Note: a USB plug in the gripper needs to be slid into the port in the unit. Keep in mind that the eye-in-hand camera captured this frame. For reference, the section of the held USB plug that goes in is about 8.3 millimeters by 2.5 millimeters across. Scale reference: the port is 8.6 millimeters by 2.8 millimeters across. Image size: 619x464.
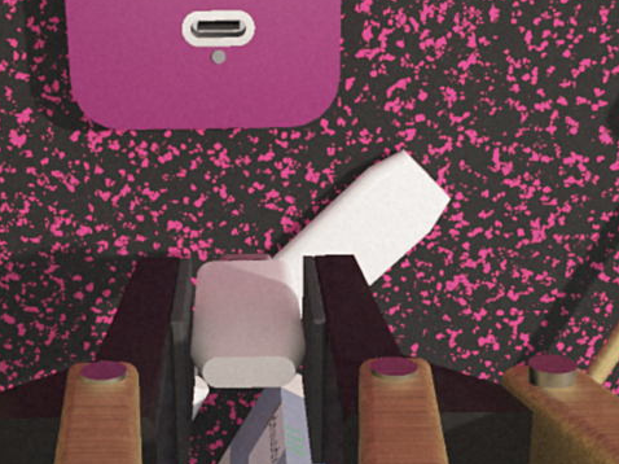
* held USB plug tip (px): (245,261)
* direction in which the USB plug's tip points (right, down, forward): [0.01, -0.36, 0.93]
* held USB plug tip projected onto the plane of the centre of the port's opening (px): (245,247)
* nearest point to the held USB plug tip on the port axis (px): (217,34)
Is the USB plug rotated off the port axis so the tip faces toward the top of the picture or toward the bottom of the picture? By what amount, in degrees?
0°
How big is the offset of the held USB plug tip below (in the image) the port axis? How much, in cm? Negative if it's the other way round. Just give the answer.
3.51
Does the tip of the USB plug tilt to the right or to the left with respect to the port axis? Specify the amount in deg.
0°
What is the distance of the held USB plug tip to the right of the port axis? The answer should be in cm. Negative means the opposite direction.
0.44
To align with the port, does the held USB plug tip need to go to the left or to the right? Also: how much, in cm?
left, 0.44 cm
